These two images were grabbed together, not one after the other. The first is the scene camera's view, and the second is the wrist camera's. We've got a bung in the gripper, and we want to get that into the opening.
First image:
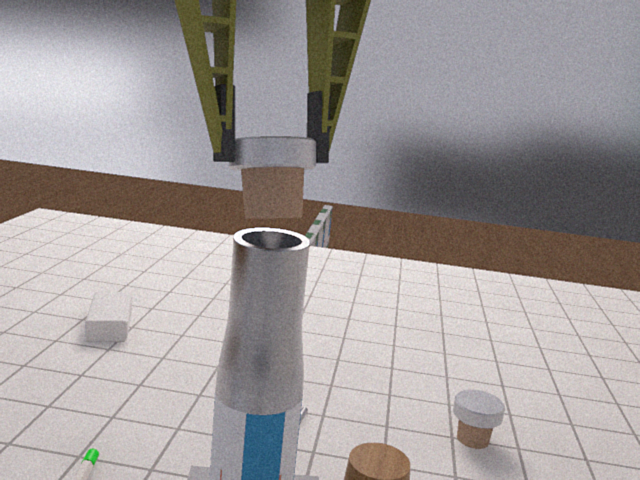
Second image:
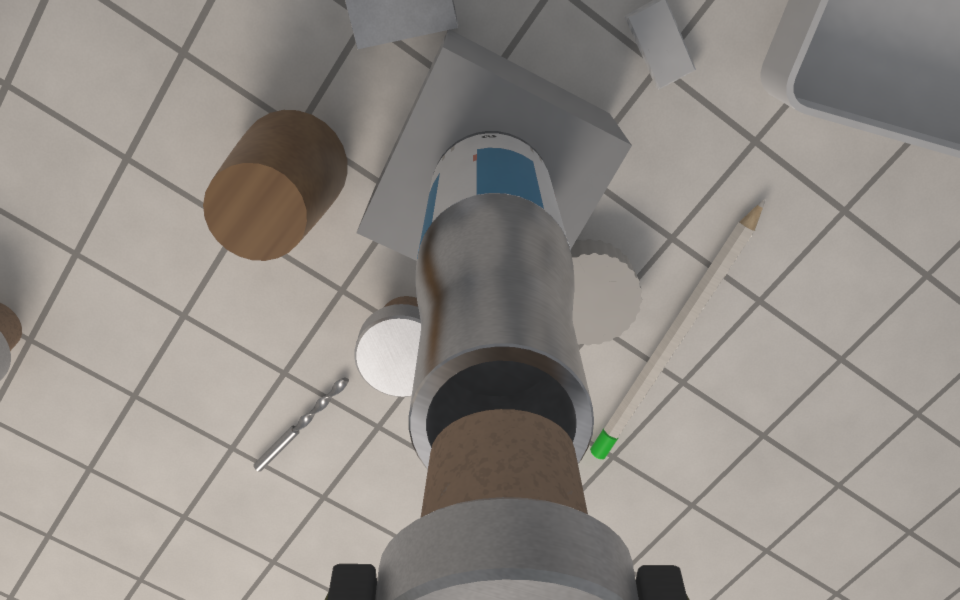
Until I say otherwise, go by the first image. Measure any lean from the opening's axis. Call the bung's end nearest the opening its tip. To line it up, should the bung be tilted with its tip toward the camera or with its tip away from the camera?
Tilt it 14° with its tip away from the camera.
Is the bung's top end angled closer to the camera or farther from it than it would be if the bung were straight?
It's angled farther from the camera.
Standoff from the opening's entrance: 9.8 mm
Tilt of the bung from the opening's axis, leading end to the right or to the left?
Right
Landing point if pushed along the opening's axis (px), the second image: (501, 426)
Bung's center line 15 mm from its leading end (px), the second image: (504, 534)
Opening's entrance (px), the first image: (271, 239)
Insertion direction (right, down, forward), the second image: [0.00, -0.42, 0.91]
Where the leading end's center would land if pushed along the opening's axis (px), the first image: (271, 239)
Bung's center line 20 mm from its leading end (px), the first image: (272, 171)
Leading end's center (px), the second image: (502, 458)
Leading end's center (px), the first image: (273, 217)
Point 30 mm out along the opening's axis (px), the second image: (506, 539)
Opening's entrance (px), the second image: (501, 426)
